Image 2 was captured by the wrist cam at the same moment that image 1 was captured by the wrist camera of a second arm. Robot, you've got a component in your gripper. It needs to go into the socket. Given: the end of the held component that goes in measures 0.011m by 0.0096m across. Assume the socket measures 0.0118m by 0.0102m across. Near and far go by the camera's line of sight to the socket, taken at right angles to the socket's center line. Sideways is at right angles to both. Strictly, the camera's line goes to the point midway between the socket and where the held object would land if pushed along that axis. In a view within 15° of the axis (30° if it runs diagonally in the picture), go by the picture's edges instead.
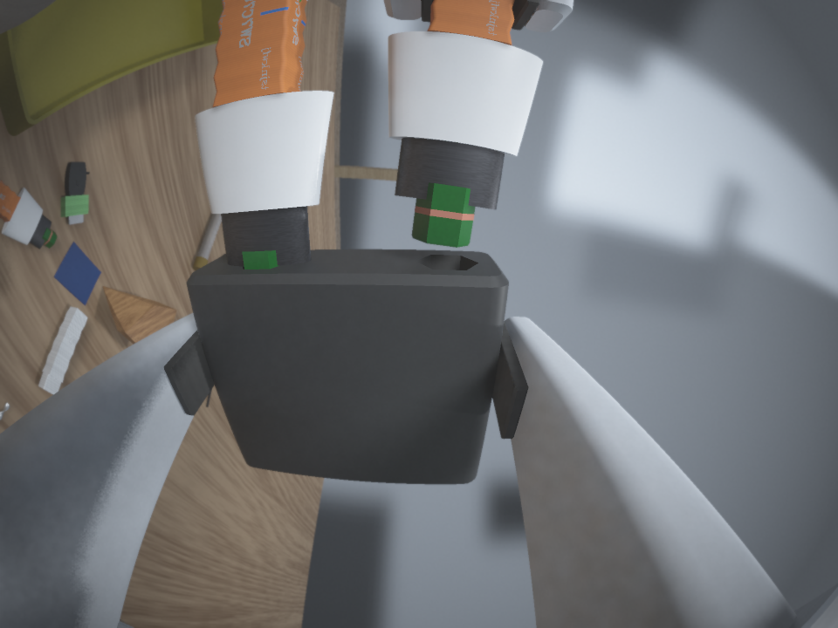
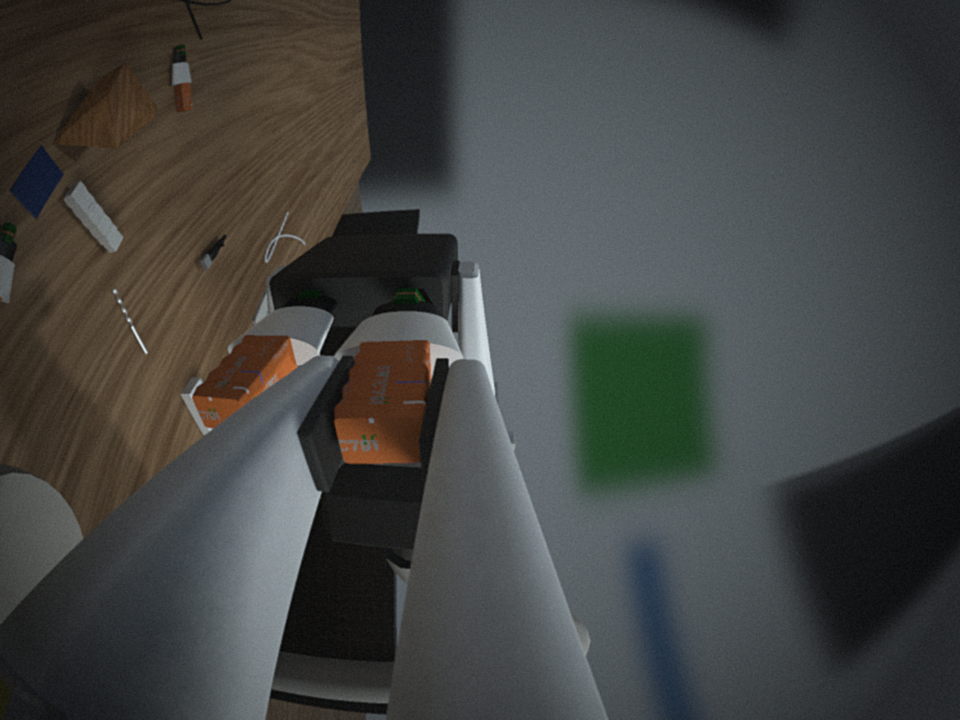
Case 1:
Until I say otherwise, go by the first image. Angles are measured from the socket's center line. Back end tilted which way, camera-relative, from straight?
Away from the camera.
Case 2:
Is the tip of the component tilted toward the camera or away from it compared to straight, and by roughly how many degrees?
Toward the camera, 5°
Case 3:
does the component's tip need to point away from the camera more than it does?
yes
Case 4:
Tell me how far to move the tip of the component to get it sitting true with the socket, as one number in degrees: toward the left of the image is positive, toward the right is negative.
-6°
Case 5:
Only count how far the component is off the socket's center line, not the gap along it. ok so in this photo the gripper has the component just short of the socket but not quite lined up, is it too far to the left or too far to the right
too far to the left
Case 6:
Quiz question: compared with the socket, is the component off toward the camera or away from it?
Away from it
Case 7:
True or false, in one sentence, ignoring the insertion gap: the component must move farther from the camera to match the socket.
False, it must not move farther from the camera.
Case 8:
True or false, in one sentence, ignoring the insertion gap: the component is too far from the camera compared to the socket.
True, it is too far from the camera.
